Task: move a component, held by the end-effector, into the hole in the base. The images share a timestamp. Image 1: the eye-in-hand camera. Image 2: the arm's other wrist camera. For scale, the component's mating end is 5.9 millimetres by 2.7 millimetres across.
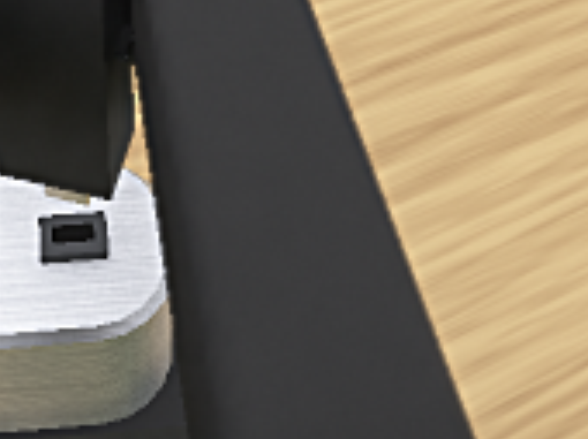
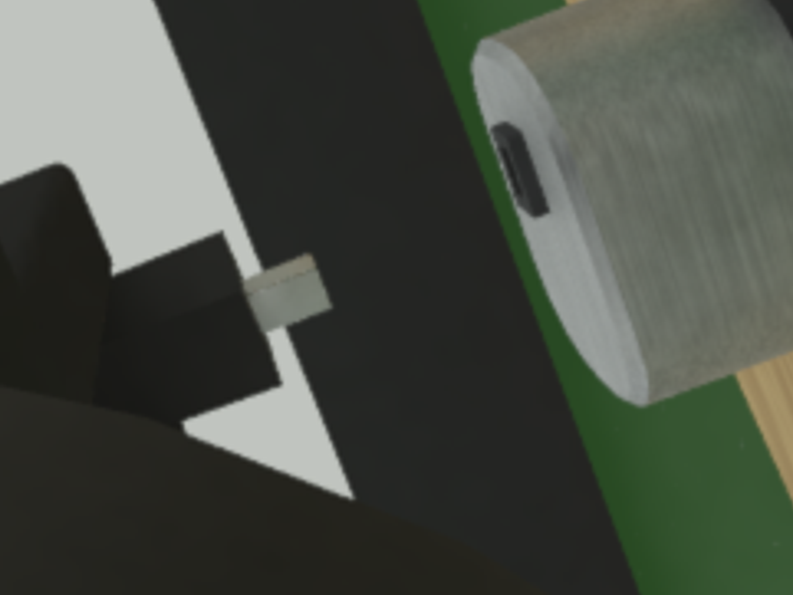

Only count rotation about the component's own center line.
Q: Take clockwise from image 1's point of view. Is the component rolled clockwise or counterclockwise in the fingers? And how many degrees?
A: 20.6° clockwise

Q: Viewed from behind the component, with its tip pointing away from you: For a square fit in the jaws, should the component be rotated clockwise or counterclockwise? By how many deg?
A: 20.6° counterclockwise
